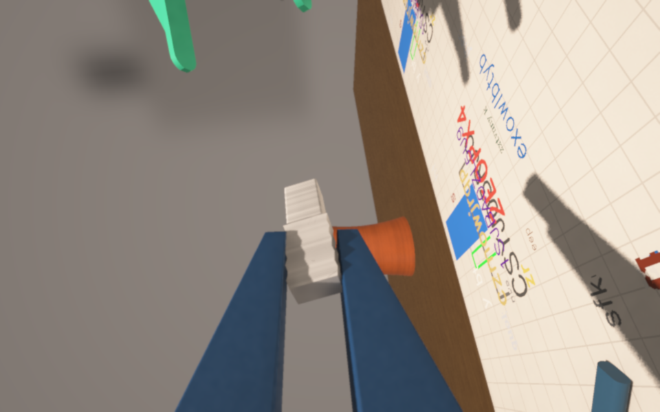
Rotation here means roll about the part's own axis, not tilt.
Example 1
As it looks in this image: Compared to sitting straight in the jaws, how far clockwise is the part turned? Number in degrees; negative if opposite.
-16
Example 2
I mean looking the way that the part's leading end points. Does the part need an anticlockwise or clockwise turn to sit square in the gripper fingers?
clockwise
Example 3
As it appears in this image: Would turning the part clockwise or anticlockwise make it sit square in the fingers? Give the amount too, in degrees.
16° clockwise
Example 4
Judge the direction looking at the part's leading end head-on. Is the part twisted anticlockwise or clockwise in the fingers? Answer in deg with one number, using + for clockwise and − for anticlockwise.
16
